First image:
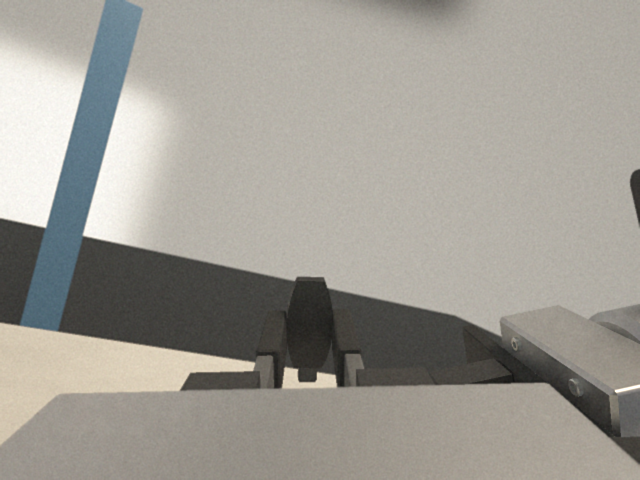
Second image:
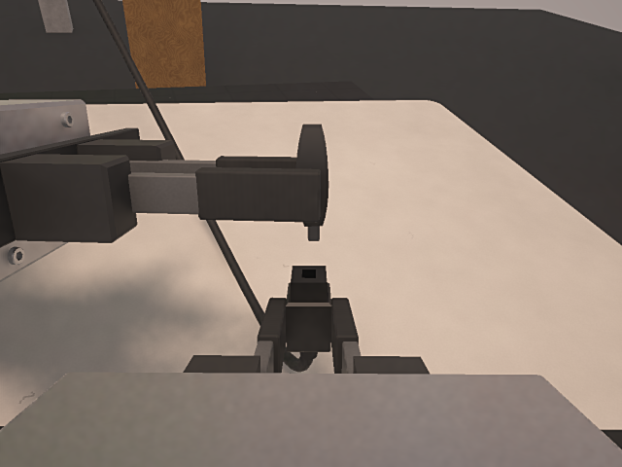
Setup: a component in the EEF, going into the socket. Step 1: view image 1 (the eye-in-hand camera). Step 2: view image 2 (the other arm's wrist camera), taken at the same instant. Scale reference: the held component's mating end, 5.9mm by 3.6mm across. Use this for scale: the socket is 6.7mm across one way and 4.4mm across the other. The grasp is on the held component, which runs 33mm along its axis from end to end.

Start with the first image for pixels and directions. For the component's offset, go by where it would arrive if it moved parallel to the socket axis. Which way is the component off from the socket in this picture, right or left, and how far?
Right, 3.2 mm

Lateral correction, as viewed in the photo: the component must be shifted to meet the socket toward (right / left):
Left

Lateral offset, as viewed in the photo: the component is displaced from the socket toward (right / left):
Right

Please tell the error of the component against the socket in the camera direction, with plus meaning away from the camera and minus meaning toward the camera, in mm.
+1.7 mm

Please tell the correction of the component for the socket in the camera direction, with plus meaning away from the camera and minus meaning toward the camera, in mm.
-1.7 mm

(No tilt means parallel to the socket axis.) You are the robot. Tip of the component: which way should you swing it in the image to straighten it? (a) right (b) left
a

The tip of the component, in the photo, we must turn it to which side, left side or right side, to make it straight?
right

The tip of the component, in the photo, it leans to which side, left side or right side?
left
